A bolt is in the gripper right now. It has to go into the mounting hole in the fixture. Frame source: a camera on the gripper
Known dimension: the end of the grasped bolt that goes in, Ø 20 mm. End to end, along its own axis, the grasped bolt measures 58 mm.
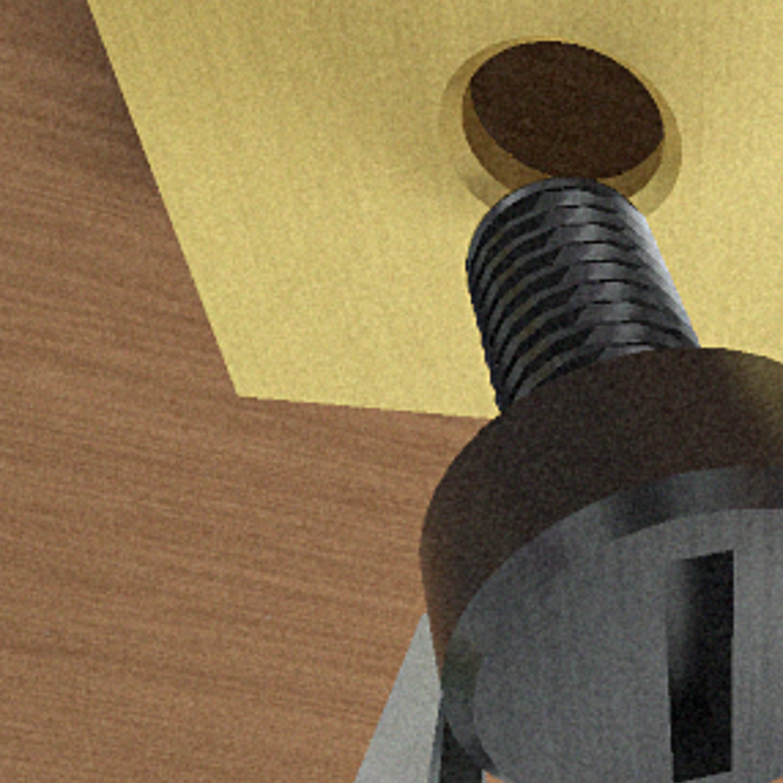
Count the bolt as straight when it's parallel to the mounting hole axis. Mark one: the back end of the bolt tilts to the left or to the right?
right
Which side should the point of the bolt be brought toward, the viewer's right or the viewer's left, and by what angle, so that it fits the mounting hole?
The viewer's right, 16.6°
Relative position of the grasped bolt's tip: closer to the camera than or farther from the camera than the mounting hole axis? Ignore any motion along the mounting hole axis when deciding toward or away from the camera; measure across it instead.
Farther
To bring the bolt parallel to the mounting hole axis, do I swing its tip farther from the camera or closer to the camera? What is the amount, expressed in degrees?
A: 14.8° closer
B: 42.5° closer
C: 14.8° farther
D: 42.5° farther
A
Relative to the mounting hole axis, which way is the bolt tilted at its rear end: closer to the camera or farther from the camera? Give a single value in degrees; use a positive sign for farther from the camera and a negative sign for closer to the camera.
-14.8
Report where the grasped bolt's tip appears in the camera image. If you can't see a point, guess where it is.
(559, 257)
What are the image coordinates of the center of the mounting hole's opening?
(560, 143)
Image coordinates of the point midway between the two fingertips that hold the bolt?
(670, 529)
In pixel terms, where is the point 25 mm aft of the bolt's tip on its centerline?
(609, 408)
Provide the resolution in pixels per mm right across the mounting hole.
9.8
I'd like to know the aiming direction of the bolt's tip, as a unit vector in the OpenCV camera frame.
[-0.26, -0.70, 0.67]
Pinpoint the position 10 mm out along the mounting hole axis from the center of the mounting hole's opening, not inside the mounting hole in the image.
(545, 209)
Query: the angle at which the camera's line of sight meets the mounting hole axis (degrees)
40.2
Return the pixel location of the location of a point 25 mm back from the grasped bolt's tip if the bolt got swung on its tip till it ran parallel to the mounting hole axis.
(519, 446)
